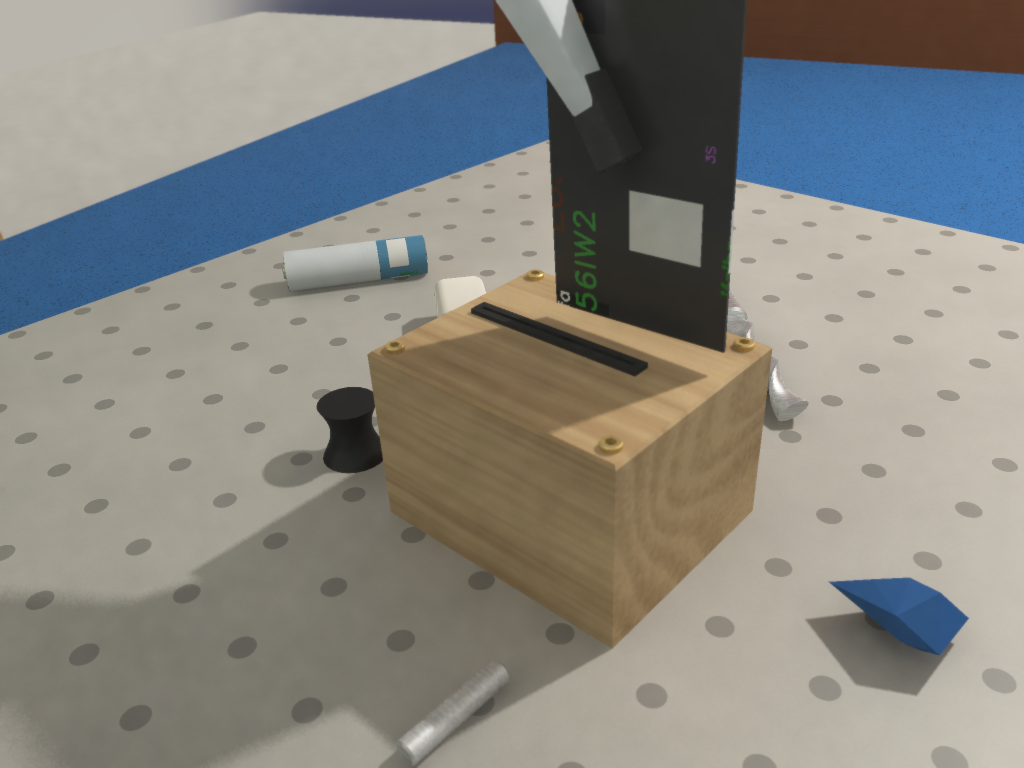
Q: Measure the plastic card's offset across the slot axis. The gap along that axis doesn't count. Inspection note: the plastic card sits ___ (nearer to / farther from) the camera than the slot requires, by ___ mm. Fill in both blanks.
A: Nearer to, 1.3 mm

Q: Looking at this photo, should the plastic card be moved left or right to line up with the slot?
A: It should be moved left.

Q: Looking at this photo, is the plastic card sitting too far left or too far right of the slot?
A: It's sitting too far right.

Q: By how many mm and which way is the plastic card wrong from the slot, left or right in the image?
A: 22.3 mm right
